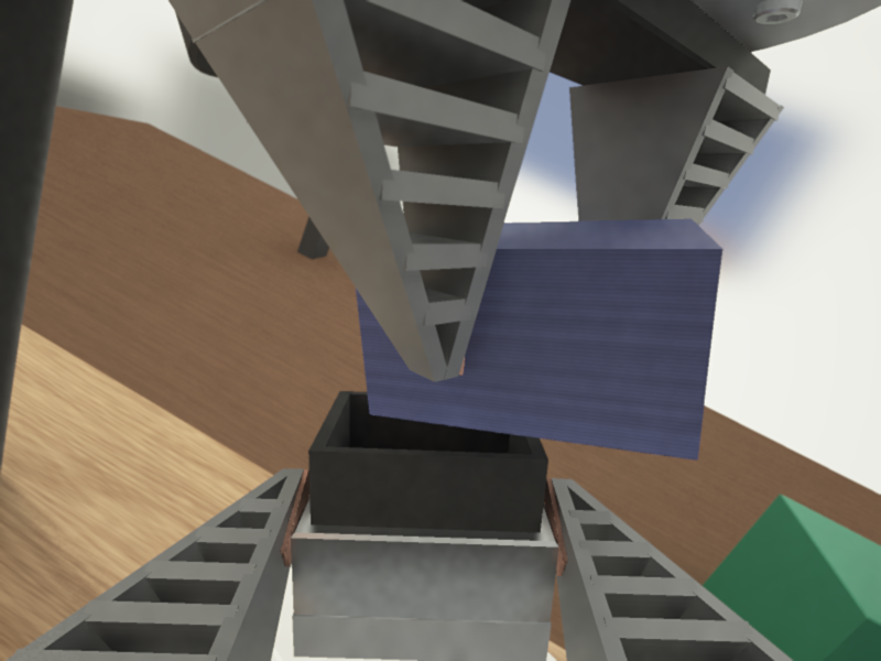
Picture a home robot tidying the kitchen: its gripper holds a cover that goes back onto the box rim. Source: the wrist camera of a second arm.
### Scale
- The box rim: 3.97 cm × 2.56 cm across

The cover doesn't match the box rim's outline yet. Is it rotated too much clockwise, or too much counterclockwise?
It's rotated too much clockwise.

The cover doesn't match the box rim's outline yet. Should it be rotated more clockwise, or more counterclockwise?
It should be rotated more counterclockwise.

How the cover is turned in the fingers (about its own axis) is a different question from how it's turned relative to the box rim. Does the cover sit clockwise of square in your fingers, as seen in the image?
No

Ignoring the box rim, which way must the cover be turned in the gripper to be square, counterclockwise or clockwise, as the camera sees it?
It must be turned clockwise in the gripper.

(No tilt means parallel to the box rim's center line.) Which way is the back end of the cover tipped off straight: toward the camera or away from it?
The back end is tipped toward the camera.

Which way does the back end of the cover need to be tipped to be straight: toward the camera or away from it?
The back end needs to be tipped away from the camera.

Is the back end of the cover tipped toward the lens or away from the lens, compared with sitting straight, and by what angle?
Toward the lens, 3°

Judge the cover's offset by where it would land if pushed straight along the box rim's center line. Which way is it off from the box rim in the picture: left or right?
Right

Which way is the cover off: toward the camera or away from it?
Toward the camera, 10 mm.

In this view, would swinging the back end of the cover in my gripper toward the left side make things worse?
Yes

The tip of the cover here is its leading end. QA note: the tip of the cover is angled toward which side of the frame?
Right
